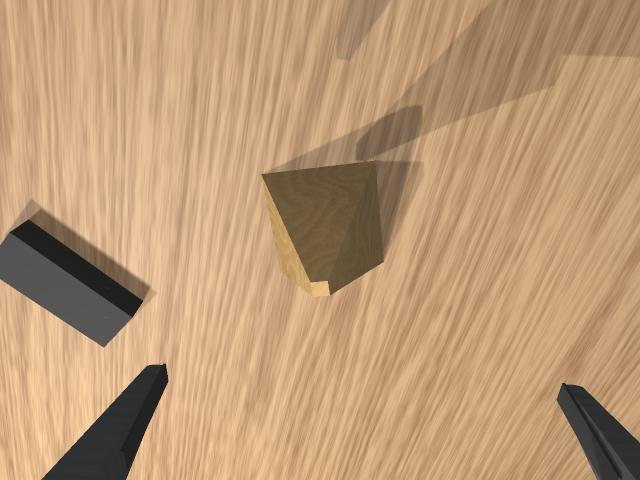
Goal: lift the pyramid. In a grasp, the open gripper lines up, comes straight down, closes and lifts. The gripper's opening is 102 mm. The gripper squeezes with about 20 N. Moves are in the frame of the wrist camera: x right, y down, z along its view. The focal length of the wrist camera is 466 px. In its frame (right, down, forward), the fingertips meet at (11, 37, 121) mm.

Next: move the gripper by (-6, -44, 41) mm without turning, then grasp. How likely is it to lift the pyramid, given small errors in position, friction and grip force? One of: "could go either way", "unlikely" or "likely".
could go either way

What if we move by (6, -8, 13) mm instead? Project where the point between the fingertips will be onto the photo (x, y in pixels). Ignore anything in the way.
(377, 338)

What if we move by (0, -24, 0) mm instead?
(361, 290)

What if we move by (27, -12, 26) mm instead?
(438, 318)

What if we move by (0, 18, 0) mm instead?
(361, 450)

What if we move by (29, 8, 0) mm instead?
(473, 413)

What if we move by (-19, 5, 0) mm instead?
(288, 402)

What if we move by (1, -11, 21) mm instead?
(358, 324)

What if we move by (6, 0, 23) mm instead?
(375, 358)
